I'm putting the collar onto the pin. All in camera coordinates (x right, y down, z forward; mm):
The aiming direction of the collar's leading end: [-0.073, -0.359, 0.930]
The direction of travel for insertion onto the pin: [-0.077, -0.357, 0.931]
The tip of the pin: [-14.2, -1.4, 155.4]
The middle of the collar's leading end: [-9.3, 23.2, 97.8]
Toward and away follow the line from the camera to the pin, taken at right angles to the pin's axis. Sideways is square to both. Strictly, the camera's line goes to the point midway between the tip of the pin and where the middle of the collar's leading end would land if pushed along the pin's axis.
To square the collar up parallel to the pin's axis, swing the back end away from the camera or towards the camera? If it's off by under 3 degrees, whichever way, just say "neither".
neither
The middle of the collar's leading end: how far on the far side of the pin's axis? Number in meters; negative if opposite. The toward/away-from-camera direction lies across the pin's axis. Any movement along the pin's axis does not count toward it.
0.002
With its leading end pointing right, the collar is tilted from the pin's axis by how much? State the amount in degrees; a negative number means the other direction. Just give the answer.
0
